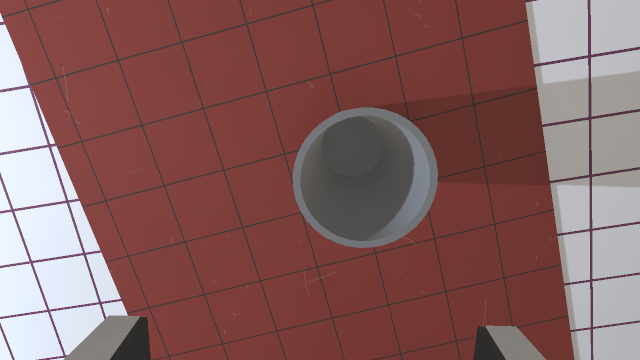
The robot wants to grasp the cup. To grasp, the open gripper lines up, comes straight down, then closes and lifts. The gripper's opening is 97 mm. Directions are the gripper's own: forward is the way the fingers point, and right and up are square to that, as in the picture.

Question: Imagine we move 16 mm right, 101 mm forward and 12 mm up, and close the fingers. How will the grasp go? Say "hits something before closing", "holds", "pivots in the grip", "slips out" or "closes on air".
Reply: holds

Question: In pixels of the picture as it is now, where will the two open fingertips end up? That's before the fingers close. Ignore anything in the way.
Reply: [253, 203] and [441, 208]

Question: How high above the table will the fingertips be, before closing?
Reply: 68 mm

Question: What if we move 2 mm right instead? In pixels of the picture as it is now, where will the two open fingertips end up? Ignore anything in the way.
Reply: [157, 343] and [480, 352]

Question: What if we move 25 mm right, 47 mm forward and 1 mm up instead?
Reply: [255, 272] and [496, 279]
